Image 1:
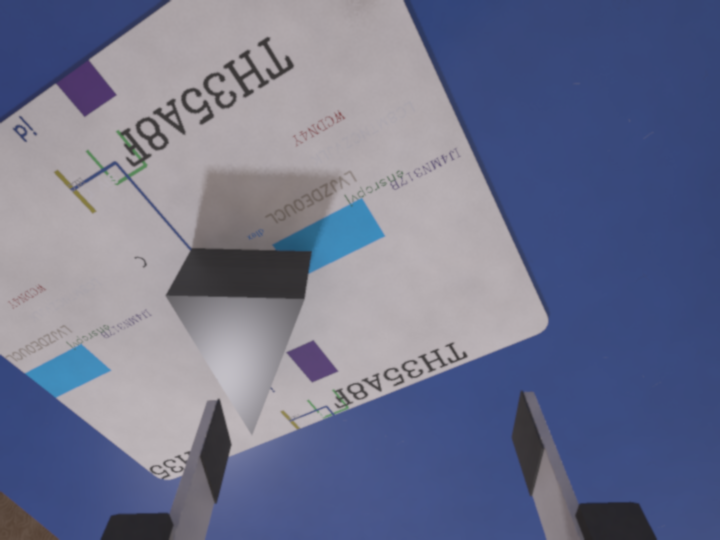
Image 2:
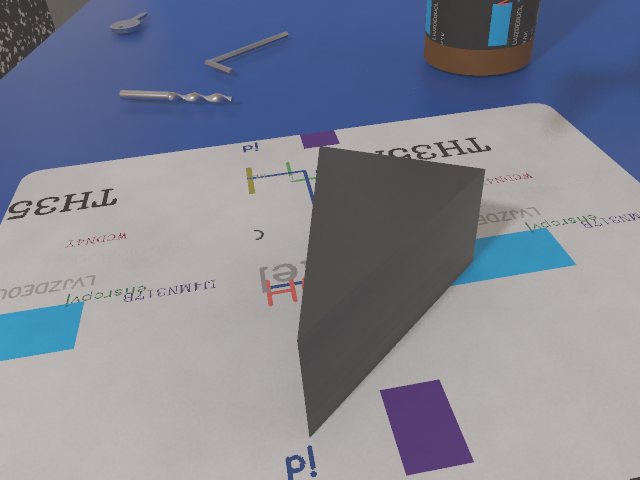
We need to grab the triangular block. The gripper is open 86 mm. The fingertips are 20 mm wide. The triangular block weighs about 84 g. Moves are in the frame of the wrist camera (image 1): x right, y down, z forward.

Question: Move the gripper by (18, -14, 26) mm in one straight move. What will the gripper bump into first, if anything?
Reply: Nothing

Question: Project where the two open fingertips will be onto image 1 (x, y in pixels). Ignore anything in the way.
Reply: (298, 359) and (544, 352)

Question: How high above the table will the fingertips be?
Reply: 74 mm
